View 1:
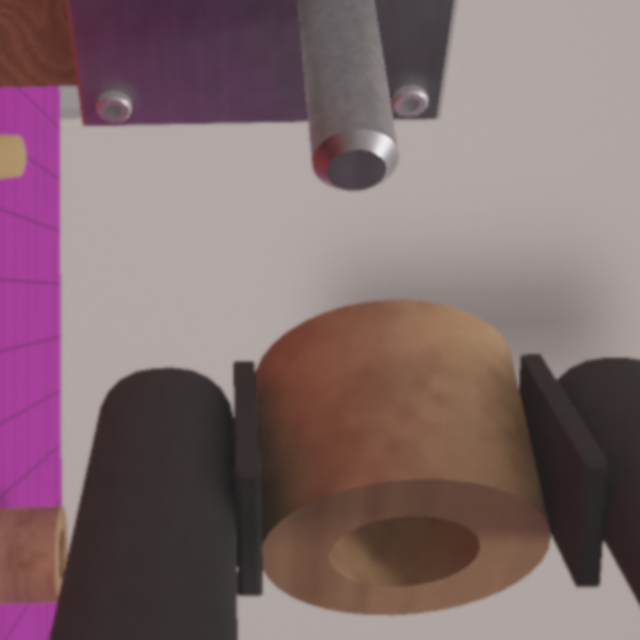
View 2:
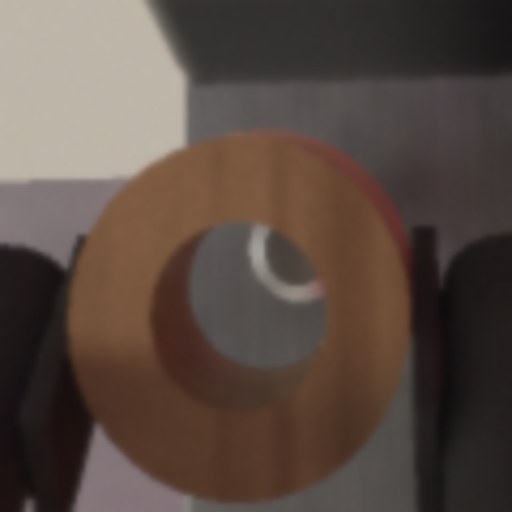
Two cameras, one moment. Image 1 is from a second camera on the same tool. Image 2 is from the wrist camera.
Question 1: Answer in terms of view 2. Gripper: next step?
It's lined up and straight, so slide it straight on.
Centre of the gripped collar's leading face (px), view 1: [382, 377]
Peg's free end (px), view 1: [356, 170]
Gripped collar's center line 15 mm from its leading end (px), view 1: [399, 509]
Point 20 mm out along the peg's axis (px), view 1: [372, 300]
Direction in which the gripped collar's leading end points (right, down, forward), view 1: [-0.03, -0.71, 0.70]
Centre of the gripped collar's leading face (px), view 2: [266, 285]
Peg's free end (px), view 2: [297, 250]
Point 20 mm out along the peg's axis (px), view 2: [278, 272]
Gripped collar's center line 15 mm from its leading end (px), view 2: [245, 307]
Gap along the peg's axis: 30 mm
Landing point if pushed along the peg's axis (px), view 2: [297, 250]
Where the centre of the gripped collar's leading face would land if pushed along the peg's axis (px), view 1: [356, 170]

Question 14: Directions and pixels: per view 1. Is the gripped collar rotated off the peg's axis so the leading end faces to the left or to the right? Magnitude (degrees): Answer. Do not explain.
0°
